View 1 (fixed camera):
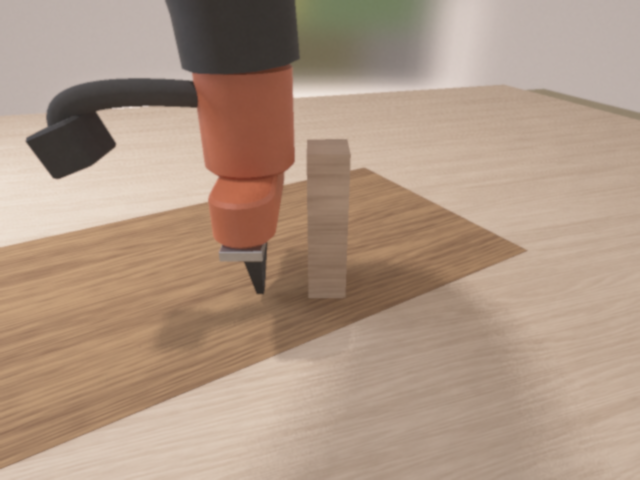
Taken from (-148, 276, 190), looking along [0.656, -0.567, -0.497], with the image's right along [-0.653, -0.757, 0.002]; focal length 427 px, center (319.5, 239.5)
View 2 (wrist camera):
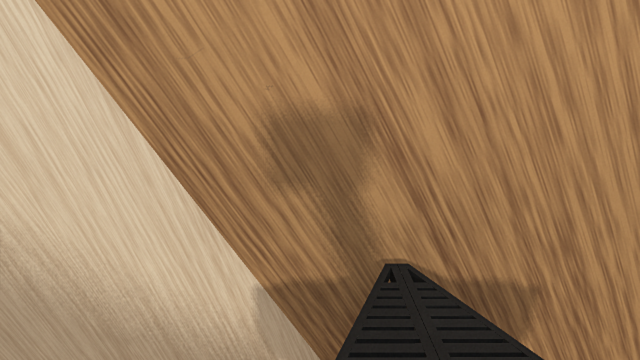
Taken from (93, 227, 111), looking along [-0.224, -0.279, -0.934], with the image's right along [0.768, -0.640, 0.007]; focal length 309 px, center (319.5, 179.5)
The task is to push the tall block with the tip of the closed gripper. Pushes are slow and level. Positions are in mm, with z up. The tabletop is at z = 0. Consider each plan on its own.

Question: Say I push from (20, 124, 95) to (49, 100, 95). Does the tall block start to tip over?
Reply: Yes

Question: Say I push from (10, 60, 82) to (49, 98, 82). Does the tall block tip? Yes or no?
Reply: Yes
